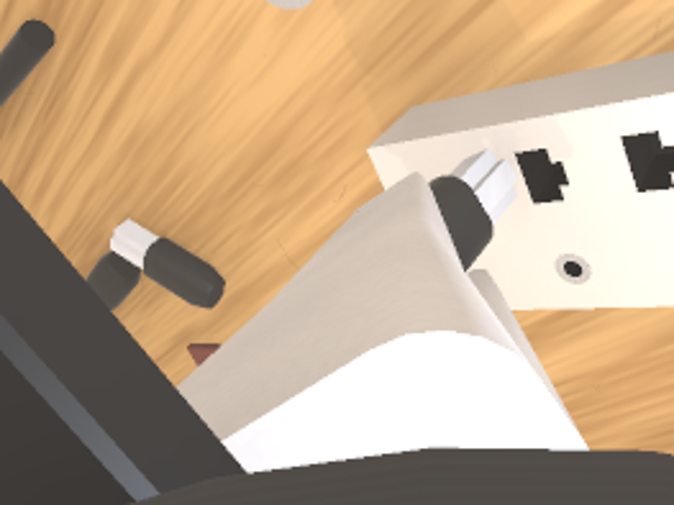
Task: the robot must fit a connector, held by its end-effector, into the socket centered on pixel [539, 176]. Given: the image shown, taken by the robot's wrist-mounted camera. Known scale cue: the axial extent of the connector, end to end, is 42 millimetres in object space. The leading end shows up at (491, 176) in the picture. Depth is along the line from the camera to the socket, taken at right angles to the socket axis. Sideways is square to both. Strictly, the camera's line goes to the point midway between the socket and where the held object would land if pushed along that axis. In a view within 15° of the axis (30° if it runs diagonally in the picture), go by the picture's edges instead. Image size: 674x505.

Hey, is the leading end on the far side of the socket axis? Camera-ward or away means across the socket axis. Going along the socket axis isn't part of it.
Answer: Yes
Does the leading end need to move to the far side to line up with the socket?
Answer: No
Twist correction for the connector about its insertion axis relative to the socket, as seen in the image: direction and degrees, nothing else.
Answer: clockwise 13°
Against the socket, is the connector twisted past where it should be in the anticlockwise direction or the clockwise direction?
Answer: anticlockwise
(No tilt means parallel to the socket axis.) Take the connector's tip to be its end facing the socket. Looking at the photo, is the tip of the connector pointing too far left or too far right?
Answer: It's pointing too far right.
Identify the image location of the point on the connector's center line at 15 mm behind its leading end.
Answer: (460, 211)
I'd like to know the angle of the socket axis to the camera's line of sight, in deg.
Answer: 36°
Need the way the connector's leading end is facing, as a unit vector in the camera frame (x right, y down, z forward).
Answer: [0.48, -0.45, 0.75]
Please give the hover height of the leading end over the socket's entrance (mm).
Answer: 0.4 mm
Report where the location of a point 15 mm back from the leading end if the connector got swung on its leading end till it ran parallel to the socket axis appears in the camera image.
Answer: (462, 214)
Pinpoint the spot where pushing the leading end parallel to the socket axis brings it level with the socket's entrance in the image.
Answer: (492, 175)
